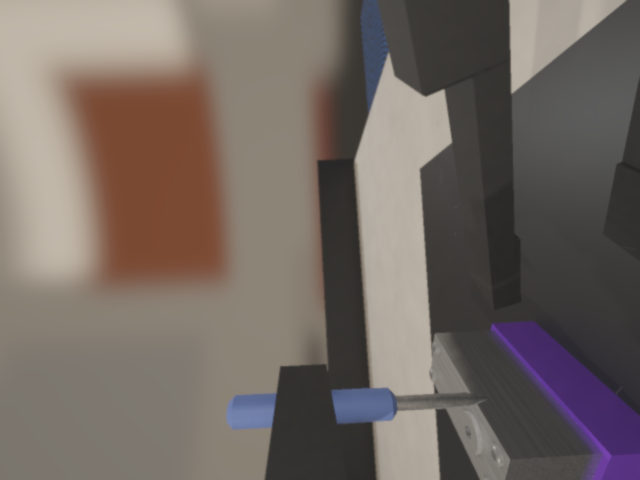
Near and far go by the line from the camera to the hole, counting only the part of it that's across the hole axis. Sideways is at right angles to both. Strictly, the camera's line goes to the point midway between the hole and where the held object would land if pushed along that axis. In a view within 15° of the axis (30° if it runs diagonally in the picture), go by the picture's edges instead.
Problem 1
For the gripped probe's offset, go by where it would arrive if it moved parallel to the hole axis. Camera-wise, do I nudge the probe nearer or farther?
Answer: farther
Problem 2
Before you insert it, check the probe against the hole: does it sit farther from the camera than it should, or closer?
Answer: Closer
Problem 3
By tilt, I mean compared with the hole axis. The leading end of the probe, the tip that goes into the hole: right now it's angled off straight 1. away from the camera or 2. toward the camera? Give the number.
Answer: 1
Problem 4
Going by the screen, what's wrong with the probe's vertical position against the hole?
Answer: It's high
